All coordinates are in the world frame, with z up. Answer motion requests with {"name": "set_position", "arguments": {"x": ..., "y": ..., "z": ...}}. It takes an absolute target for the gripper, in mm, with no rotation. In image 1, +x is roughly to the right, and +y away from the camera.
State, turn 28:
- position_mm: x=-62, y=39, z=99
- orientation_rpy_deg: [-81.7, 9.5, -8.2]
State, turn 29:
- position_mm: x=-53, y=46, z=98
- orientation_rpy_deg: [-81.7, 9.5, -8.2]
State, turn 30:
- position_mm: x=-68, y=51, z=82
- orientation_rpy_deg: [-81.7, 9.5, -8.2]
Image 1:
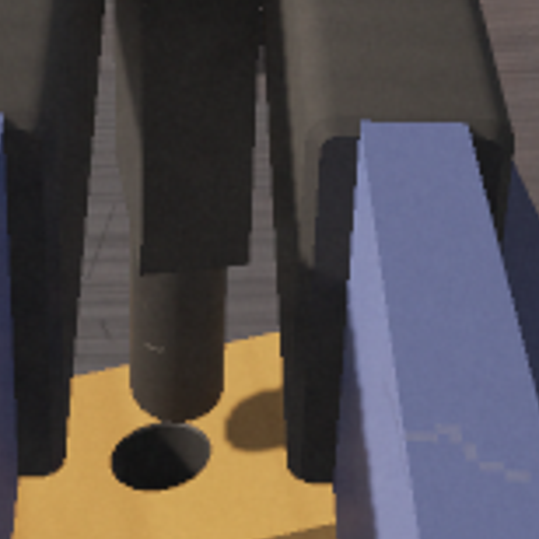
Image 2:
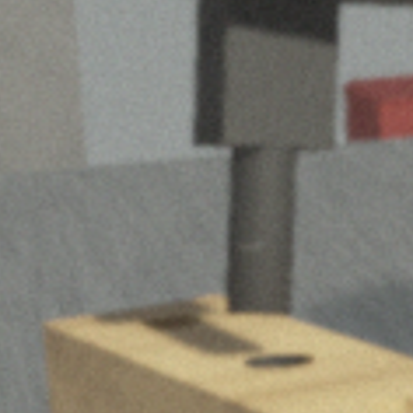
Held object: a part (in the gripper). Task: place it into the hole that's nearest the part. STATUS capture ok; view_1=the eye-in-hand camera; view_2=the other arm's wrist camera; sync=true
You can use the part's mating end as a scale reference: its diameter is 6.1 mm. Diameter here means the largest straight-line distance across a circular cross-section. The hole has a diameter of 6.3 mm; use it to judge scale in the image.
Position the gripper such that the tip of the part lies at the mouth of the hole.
{"name": "set_position", "arguments": {"x": -70, "y": 50, "z": 78}}

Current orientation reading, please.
[-81.7, 9.5, -8.2]
